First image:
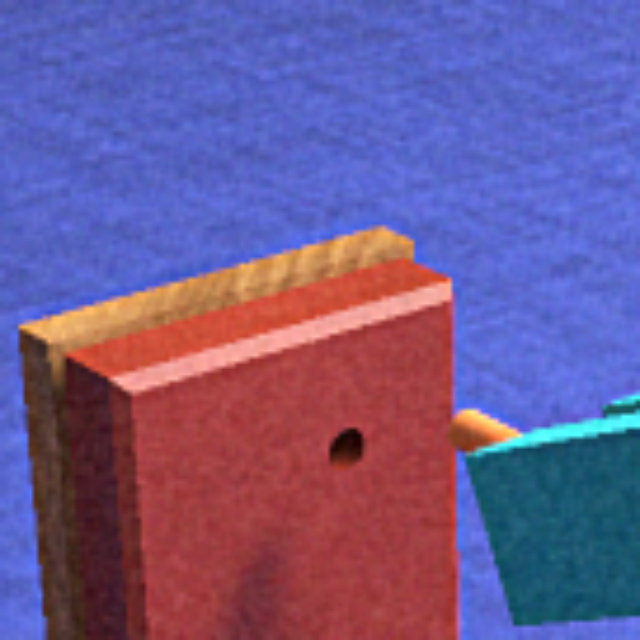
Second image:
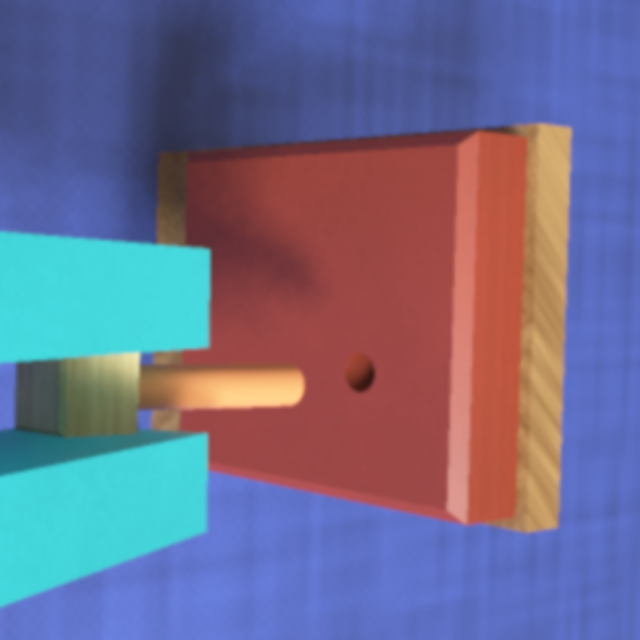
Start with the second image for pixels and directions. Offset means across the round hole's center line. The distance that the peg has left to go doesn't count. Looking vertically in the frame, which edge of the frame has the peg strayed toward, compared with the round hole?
The bottom edge

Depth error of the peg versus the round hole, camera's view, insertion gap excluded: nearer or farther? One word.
nearer
